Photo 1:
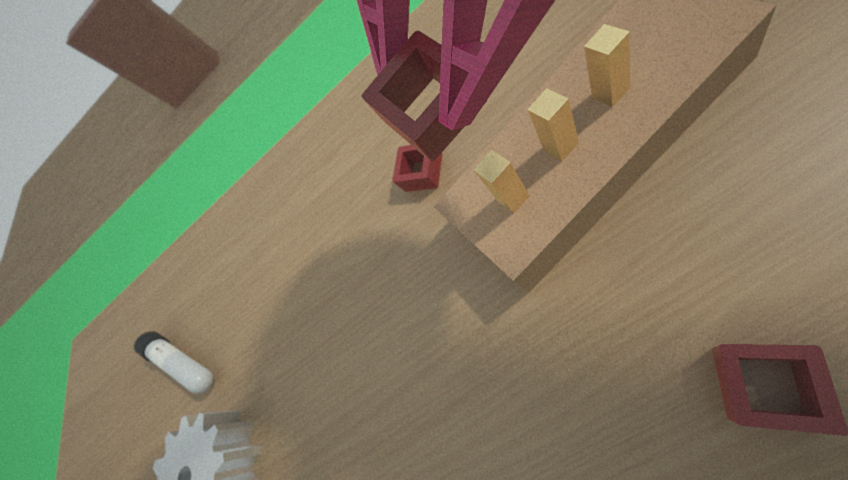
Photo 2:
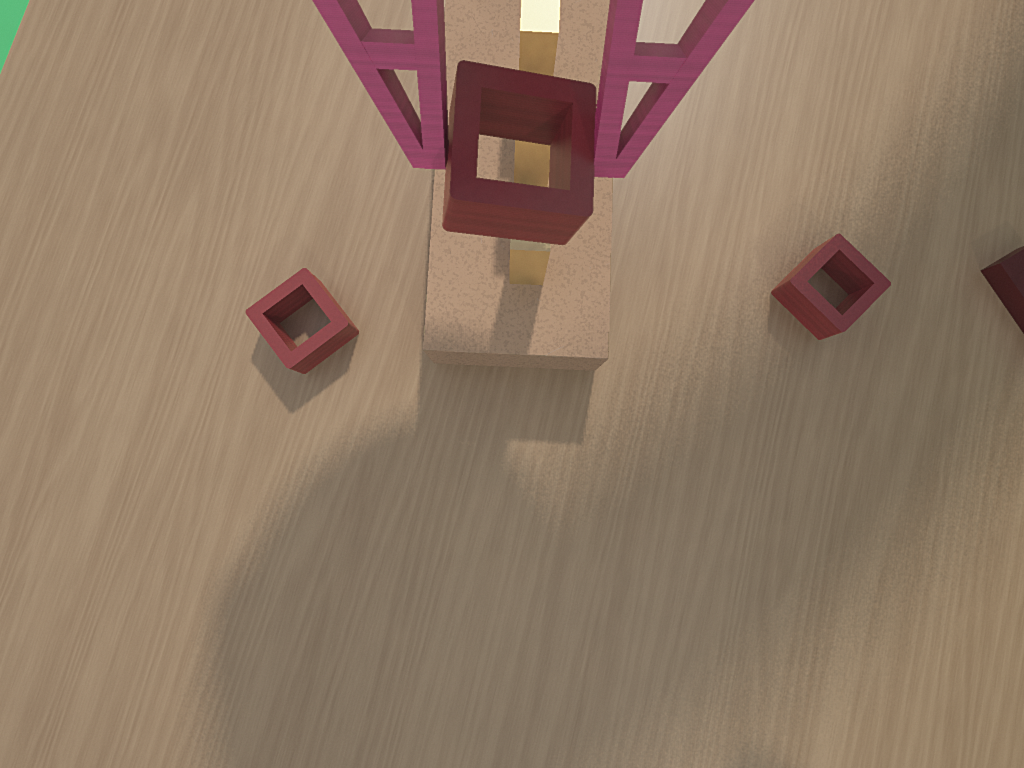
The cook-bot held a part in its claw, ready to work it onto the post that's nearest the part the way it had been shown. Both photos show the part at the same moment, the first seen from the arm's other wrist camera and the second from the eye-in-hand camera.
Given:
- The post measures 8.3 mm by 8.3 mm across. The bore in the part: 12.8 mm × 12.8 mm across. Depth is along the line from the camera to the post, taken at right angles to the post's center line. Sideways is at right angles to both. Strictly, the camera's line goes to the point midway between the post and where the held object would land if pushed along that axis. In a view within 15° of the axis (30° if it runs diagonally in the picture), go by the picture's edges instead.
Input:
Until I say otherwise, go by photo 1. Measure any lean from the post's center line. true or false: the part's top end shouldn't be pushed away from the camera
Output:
false

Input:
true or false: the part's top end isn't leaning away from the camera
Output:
true

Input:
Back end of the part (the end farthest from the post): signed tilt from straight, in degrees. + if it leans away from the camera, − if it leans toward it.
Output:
-11°

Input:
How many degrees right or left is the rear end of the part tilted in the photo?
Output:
3° right.

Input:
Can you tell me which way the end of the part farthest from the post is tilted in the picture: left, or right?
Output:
Right

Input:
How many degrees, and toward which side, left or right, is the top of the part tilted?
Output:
3 degrees, right

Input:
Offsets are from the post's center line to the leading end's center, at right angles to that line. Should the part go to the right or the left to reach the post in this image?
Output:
The right

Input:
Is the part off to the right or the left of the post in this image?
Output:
The left

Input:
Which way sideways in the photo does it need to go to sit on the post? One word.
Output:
right

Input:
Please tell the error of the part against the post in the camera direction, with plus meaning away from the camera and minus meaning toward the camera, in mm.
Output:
+4 mm
